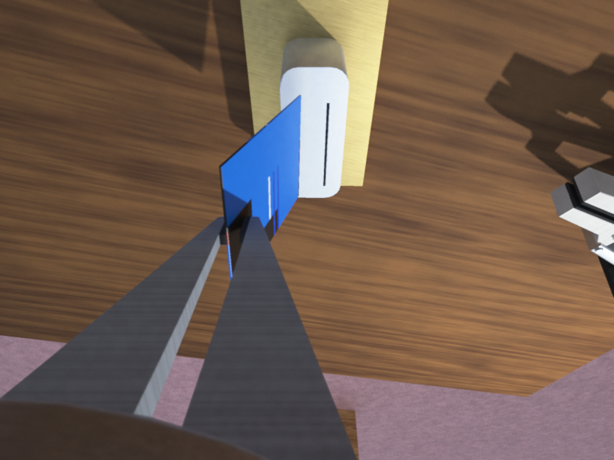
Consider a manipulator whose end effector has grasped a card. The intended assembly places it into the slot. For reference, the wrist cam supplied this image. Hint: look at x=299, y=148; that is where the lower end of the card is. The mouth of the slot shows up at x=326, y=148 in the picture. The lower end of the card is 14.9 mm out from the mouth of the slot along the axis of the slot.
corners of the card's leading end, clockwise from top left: x=299, y=97, x=301, y=97, x=299, y=193, x=297, y=192
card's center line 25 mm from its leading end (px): x=283, y=168

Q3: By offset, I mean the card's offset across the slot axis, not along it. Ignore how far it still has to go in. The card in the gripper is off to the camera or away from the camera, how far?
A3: To the camera, 10.4 mm.

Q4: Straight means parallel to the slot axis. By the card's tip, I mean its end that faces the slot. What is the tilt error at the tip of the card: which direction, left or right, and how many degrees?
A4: Right, 15°

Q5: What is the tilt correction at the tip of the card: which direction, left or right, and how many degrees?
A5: Left, 15°

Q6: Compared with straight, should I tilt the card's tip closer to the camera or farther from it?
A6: Closer to the camera.

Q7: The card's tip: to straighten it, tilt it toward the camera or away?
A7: Toward, by 14°.
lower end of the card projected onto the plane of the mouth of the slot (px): x=299, y=132

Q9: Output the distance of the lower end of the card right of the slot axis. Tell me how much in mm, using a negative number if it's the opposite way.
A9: -14.3
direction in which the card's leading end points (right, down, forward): [0.27, -0.53, 0.81]
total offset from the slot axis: 17.7 mm
